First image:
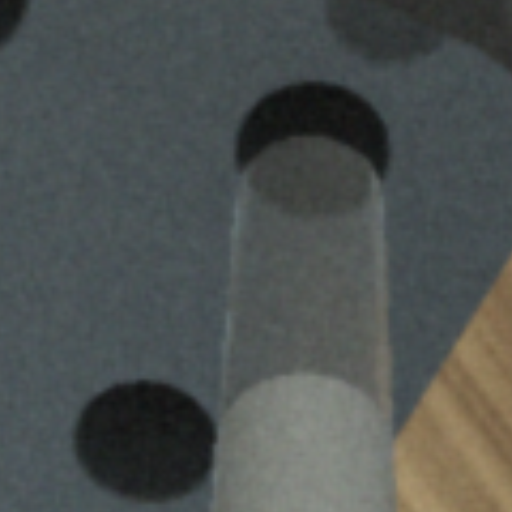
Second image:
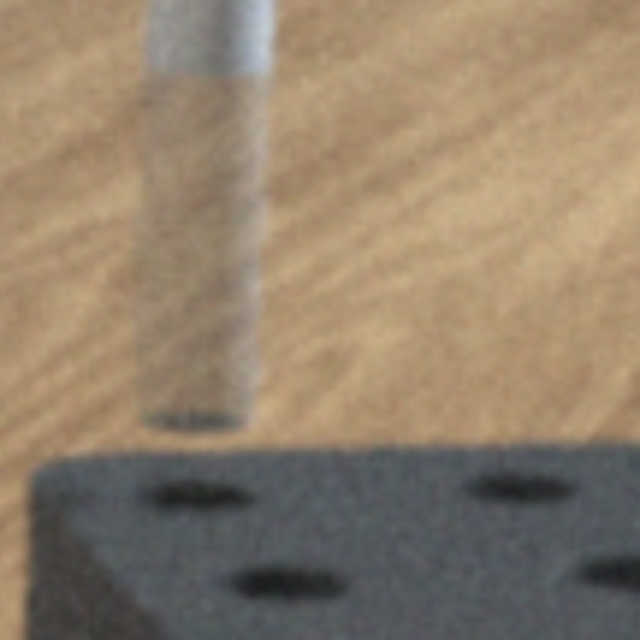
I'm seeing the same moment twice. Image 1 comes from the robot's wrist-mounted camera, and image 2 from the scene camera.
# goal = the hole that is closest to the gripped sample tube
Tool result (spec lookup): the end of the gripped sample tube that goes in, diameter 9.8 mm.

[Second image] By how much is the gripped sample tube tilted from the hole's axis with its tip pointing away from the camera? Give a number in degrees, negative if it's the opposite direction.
0
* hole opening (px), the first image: x=313, y=150
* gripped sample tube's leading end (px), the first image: x=309, y=194
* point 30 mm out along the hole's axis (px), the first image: x=313, y=397
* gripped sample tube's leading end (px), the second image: x=194, y=422
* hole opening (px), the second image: x=189, y=495
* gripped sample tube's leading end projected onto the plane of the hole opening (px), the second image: x=191, y=495
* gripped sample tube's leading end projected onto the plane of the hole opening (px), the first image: x=309, y=150
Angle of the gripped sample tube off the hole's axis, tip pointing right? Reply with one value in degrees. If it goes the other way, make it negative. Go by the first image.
0
